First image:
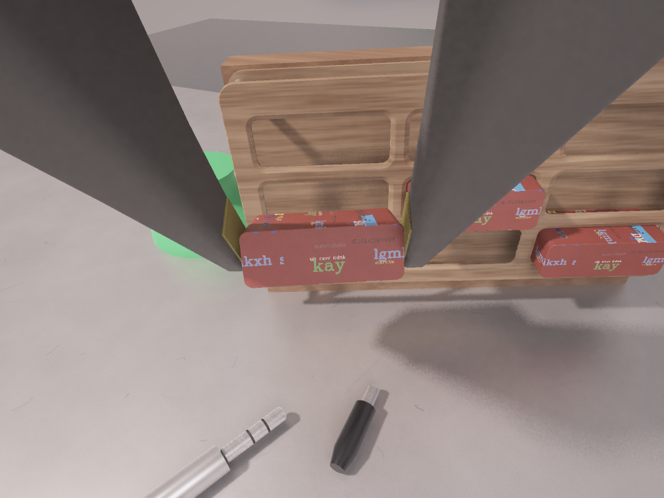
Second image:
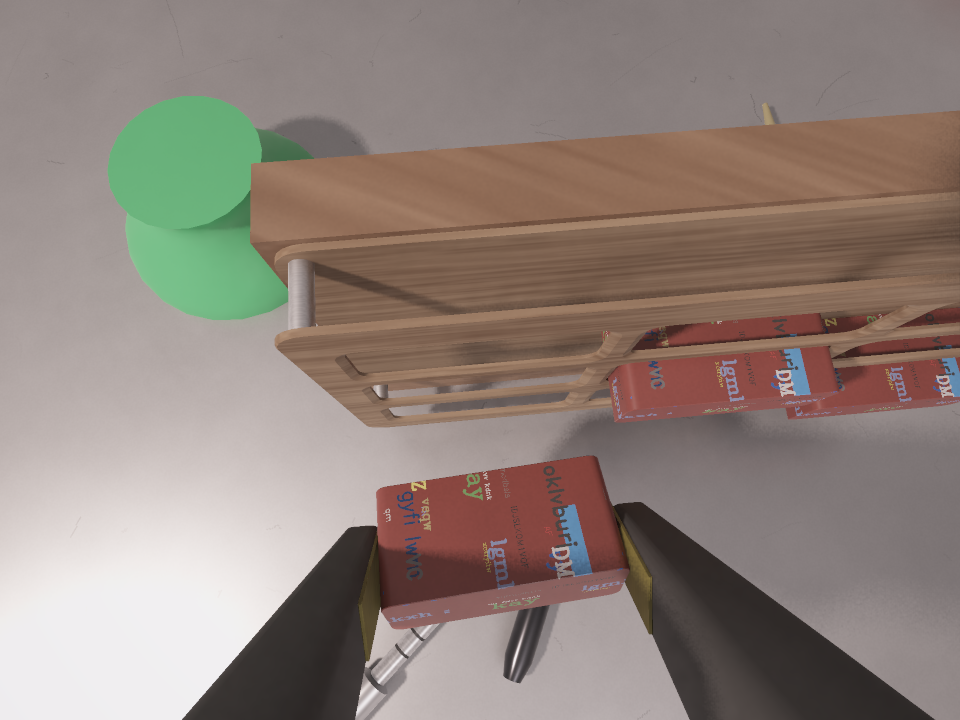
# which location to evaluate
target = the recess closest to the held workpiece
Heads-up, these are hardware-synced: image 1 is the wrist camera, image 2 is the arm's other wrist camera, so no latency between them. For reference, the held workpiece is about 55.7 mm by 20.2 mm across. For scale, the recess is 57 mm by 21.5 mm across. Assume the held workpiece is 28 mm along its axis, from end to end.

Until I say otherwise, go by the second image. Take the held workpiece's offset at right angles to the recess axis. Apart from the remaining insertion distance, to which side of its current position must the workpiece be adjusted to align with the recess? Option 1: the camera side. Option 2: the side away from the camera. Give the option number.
2
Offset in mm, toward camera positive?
1.2 mm
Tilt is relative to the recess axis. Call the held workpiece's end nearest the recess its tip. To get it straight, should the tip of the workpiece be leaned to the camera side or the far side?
Lean it 21.7° to the camera side.
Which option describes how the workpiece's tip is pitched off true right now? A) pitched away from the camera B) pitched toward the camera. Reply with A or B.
A
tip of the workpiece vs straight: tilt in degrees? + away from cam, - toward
+21.7°
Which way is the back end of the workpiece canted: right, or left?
It's canted right.
